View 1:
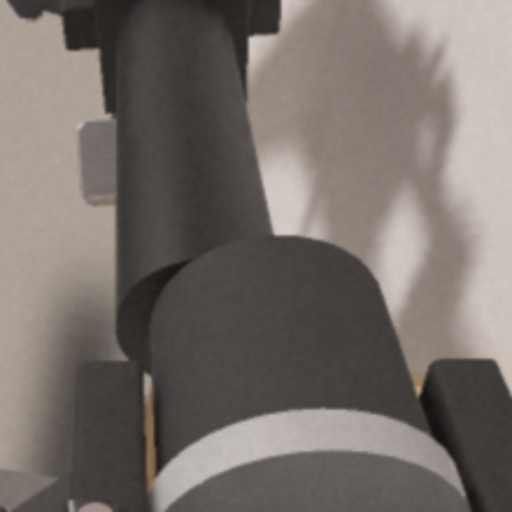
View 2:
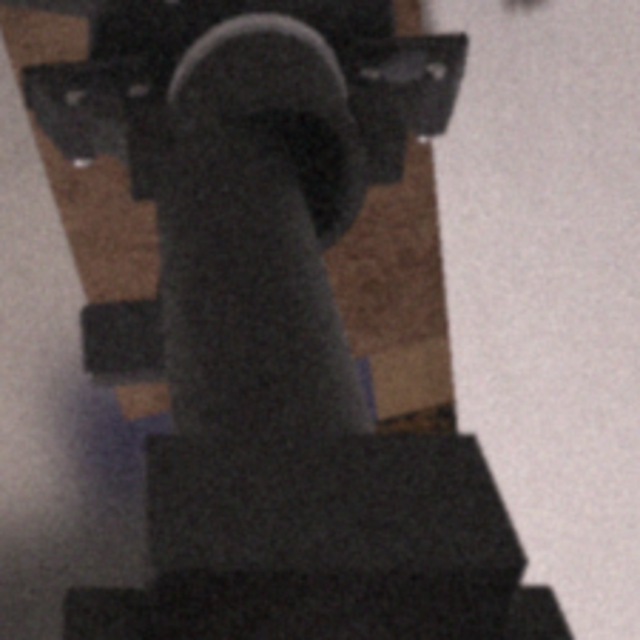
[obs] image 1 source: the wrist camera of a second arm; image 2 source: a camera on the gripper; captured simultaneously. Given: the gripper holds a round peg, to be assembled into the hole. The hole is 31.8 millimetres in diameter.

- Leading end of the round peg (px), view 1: (202, 326)
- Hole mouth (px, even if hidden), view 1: (266, 327)
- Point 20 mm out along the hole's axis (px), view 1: (252, 252)
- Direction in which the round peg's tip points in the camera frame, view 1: [-0.01, 0.68, -0.73]
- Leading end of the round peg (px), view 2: (225, 189)
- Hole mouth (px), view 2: (275, 186)
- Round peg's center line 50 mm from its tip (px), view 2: (248, 318)
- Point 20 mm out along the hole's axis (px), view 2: (287, 232)
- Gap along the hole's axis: 1 mm
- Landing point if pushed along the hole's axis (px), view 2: (224, 188)
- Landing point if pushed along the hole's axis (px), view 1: (202, 329)
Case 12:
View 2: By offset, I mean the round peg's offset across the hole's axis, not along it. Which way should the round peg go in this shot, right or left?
It should go right.
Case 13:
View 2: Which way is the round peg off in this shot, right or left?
It's off to the left.
